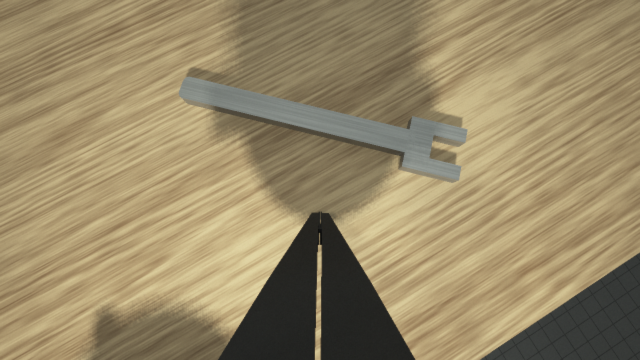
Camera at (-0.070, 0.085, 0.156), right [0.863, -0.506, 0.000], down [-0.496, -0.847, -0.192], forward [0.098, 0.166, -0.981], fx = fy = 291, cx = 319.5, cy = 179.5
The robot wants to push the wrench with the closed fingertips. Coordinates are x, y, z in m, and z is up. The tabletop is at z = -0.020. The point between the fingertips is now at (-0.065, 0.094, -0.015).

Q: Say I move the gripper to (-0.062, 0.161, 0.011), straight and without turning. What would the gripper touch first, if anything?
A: Nothing

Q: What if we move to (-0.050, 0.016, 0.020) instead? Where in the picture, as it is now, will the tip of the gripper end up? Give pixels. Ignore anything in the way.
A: (443, 353)

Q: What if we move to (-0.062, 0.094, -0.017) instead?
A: (323, 216)

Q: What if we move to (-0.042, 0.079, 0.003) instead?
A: (373, 220)
